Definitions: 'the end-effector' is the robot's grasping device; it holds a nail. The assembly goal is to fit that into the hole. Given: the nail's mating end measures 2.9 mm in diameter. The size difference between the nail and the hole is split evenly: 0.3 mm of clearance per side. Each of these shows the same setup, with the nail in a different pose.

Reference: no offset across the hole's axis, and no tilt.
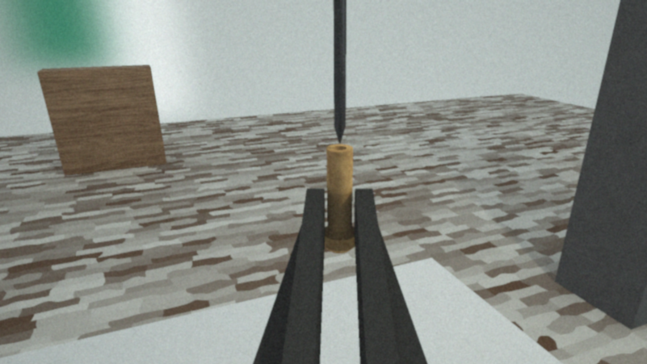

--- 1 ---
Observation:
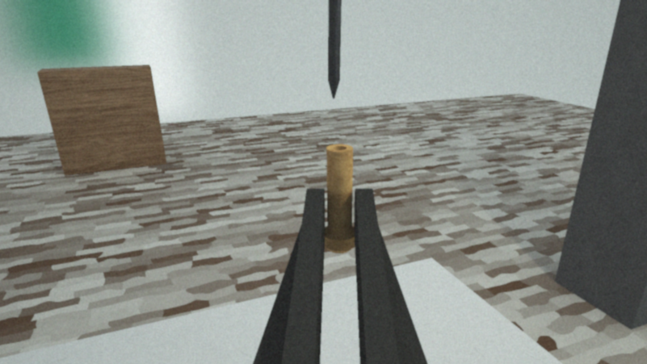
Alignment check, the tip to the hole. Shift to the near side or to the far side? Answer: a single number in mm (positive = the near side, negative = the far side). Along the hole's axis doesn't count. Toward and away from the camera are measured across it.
2
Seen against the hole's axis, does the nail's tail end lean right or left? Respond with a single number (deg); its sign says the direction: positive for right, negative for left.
1

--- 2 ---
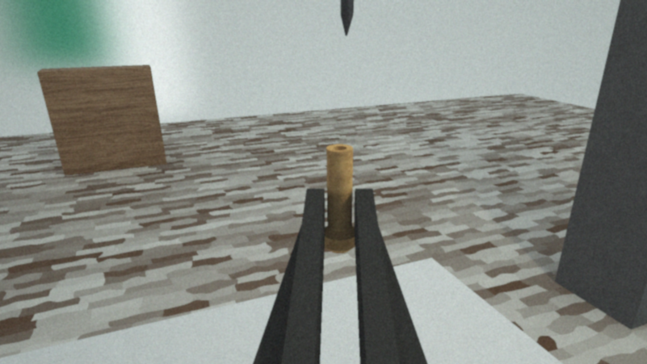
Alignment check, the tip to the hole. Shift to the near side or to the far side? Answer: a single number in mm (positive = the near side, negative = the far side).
-1
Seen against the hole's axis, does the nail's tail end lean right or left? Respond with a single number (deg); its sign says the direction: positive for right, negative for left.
1

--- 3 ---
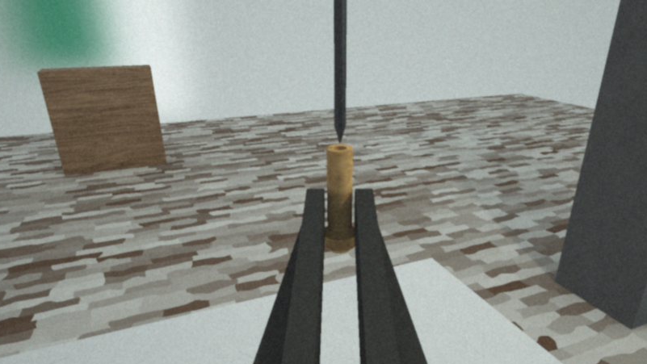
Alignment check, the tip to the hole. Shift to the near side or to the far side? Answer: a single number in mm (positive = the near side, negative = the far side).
0
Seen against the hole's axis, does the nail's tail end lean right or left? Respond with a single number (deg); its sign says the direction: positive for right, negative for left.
0

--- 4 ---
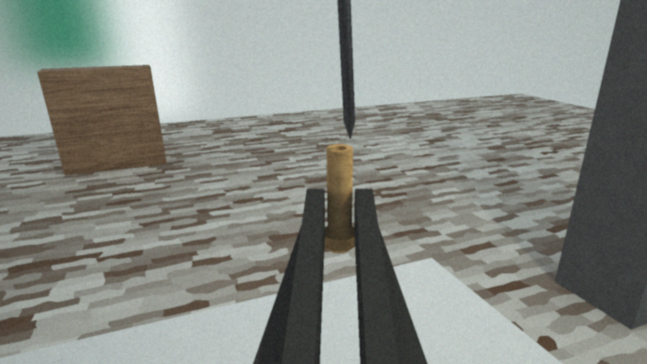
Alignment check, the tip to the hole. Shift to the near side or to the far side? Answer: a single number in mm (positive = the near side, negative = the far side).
0
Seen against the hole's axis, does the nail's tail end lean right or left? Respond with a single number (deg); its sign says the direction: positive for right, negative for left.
-3

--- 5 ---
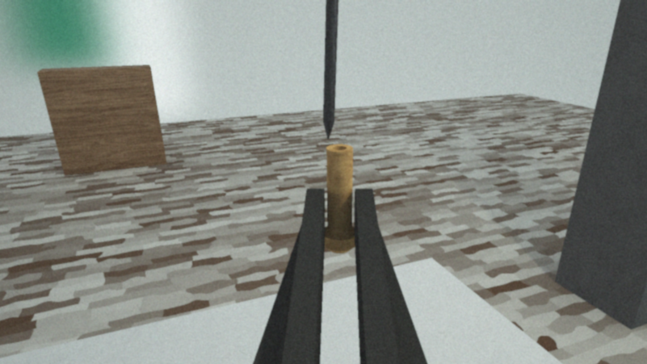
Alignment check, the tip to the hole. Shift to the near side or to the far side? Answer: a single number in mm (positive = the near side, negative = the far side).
2
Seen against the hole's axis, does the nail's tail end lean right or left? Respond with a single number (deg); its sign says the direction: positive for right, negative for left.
2

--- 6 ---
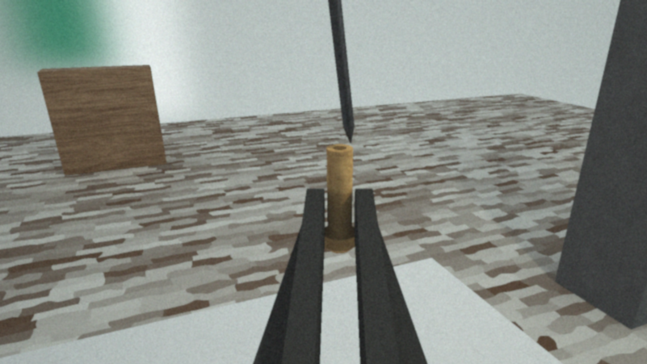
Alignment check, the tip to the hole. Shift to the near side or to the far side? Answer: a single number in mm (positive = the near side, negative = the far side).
1
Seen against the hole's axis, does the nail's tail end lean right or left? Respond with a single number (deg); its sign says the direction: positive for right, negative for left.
-7

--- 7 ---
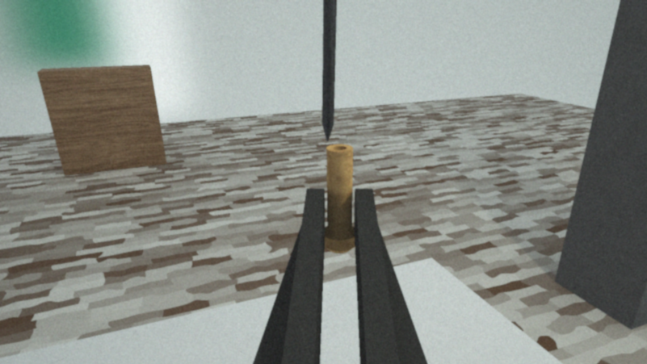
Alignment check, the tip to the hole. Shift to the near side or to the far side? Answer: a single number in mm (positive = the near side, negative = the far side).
-1
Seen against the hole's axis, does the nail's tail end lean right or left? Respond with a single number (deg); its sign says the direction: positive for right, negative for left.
2
